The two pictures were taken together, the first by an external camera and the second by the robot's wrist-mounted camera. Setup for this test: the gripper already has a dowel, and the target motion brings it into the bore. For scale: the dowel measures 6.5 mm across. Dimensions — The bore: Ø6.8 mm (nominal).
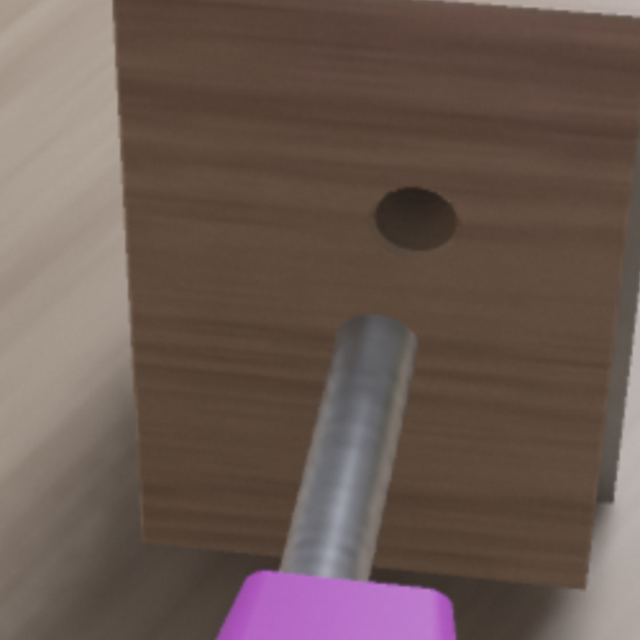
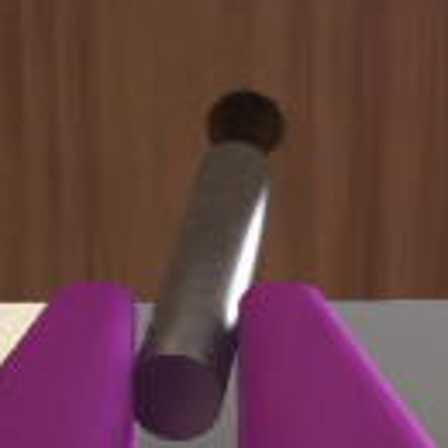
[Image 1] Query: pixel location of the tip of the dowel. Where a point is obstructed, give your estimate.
(377, 341)
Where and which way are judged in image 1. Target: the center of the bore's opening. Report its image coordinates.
(414, 223)
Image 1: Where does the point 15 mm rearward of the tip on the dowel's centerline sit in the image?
(342, 493)
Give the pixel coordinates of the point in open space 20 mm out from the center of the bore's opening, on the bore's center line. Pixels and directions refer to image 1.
(387, 393)
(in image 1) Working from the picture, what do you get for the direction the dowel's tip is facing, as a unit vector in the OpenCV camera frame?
[0.21, -0.76, 0.62]
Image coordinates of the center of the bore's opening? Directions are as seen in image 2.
(245, 129)
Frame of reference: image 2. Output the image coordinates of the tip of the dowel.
(235, 178)
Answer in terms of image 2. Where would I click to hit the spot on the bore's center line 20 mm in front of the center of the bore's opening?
(250, 231)
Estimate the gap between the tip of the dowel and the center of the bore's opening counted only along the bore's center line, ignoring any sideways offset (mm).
13
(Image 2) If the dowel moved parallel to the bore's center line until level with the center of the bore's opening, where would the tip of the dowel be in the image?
(233, 113)
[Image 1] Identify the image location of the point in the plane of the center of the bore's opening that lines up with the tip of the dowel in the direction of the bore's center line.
(396, 231)
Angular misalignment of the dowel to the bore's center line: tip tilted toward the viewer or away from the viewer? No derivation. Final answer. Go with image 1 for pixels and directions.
Toward
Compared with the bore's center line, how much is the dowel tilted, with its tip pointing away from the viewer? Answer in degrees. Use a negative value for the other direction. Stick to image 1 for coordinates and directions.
-7
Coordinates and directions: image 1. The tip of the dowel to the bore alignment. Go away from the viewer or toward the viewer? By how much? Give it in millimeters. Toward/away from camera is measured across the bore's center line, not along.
1 mm toward
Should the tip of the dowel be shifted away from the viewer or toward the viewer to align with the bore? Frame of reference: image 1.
Toward
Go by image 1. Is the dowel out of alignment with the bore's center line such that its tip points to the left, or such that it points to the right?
Right
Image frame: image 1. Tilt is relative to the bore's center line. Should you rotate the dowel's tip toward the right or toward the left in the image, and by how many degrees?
Toward the left, 3°
